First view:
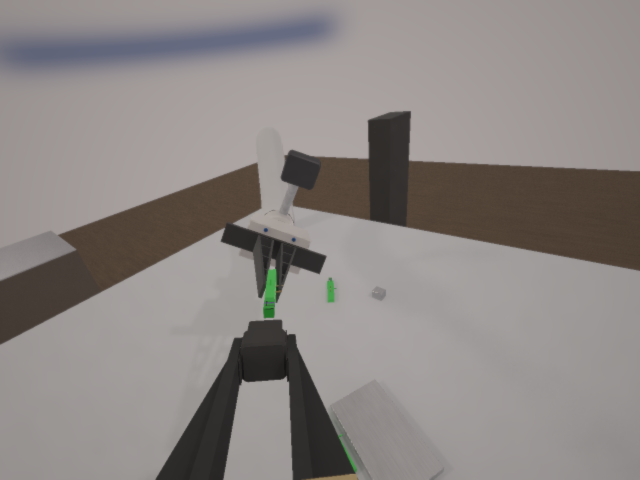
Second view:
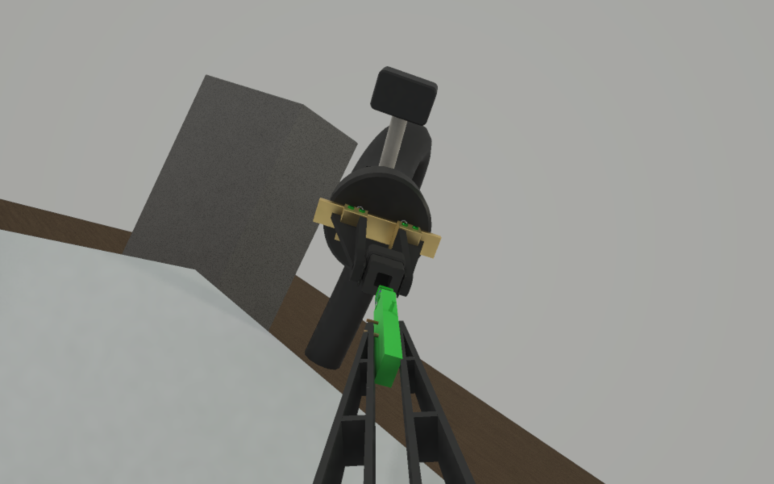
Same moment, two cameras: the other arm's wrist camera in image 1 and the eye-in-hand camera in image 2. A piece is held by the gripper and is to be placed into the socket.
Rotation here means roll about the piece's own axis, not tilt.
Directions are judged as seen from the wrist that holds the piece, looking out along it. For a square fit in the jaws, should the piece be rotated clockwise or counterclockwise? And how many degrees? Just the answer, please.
21° counterclockwise
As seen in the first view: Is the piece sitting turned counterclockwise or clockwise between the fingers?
Counterclockwise
